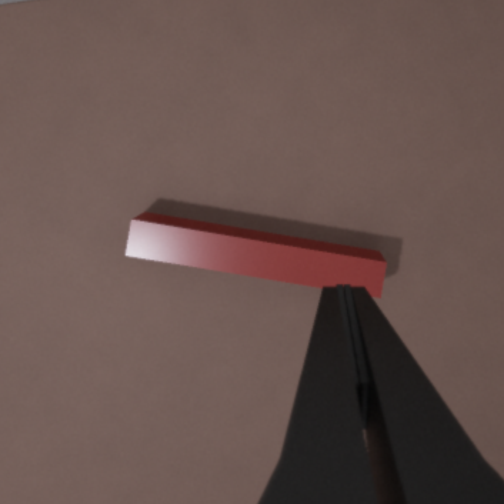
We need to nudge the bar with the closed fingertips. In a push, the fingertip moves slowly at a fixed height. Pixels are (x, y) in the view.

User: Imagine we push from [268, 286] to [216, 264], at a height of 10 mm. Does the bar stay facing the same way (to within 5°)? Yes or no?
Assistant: Yes
